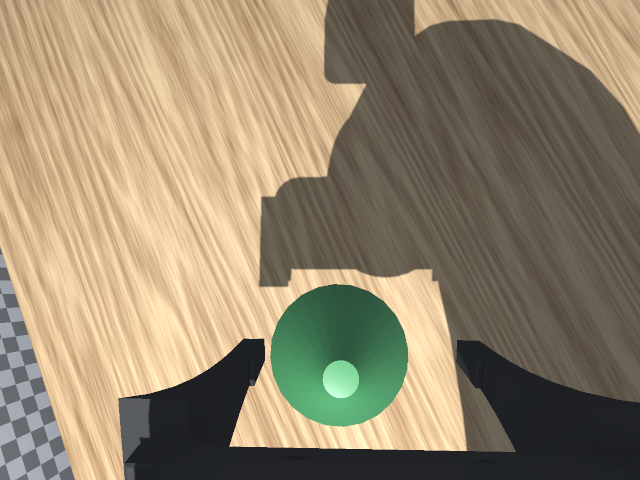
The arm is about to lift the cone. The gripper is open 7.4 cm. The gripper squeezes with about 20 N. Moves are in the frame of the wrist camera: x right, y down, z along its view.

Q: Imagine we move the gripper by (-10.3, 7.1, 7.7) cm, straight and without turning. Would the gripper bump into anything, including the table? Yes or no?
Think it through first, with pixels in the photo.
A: Path of the gripper's tip: (359, 349) to (173, 429)
Height above the table: 7.0 cm to -1.1 cm
After 4.2 cm, a finger hits the cone at (372, 378).
Answer: Yes

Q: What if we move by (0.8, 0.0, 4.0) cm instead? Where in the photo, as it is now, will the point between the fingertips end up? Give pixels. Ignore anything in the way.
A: (366, 325)

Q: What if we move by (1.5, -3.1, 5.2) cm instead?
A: (377, 262)

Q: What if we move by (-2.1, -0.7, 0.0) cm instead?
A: (306, 332)

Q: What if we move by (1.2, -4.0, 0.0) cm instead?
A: (390, 245)
